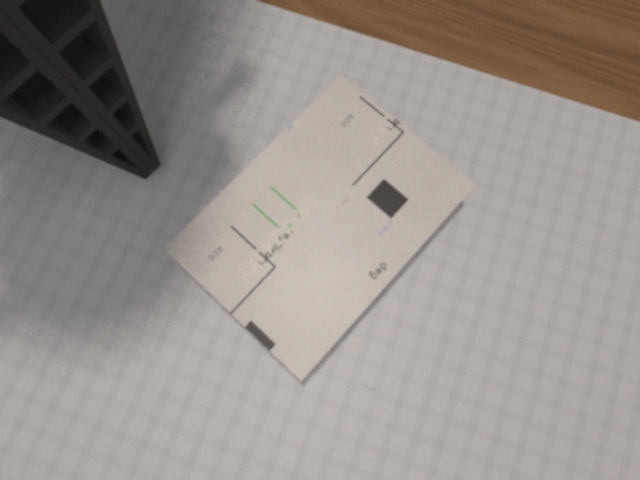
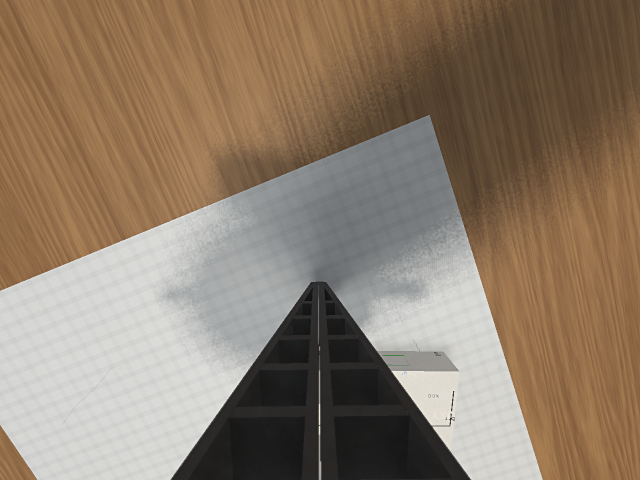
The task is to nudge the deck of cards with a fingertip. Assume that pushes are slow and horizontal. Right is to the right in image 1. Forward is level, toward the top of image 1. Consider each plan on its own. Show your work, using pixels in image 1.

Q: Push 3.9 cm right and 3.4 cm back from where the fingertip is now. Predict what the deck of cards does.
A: Center of mass: (322, 223)
Path: (142, 162) to (235, 245)
Looking along the push, its line passes 2.8 cm right of the center of mass.
Pushing on the right turns it counterclockwise.
Answer: It slides, and turns counterclockwise by about 15° (seen from above).

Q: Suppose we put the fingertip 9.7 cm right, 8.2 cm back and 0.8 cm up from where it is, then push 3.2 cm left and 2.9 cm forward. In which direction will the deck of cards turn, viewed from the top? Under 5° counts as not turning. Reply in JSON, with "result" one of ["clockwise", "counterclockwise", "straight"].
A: Center of mass: (322, 223)
Path: (395, 376) to (303, 291)
Looking along the push, its line passes 2.4 cm left of the center of mass.
Pushing on the left turns it clockwise.
Answer: {"result": "clockwise"}
